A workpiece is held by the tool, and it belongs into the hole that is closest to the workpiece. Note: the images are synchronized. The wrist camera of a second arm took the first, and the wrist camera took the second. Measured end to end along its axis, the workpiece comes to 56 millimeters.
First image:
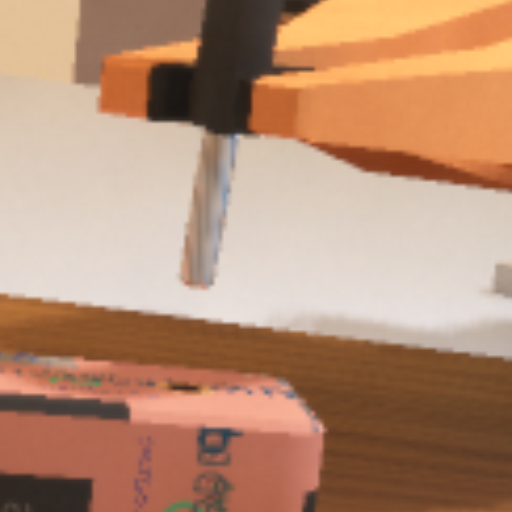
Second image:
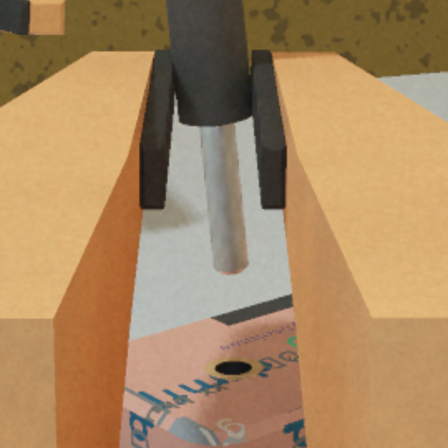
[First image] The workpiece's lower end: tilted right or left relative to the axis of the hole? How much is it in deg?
3.8° left
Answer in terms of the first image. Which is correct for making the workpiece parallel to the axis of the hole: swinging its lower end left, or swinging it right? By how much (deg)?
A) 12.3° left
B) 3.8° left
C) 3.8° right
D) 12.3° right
C
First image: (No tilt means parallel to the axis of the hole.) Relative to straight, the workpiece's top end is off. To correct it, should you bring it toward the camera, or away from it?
away
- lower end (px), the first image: (195, 285)
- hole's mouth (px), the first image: (184, 388)
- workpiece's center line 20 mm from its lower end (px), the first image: (225, 109)
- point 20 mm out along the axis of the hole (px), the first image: (203, 212)
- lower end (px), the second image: (231, 270)
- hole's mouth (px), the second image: (233, 368)
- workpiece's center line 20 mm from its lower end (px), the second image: (214, 99)
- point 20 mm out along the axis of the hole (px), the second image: (230, 201)
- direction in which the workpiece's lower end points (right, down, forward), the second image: [0.09, 0.96, 0.25]
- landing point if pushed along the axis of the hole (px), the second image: (233, 368)
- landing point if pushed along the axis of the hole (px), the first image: (184, 388)
